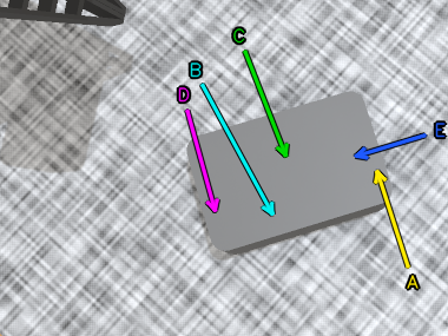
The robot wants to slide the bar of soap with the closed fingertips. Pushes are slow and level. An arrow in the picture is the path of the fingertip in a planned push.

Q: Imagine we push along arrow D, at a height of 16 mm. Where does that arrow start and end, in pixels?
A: From (187, 110) to (215, 210)

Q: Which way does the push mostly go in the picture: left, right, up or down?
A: down

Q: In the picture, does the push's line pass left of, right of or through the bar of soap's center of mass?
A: Left of it

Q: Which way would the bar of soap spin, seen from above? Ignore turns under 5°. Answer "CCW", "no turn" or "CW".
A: CCW
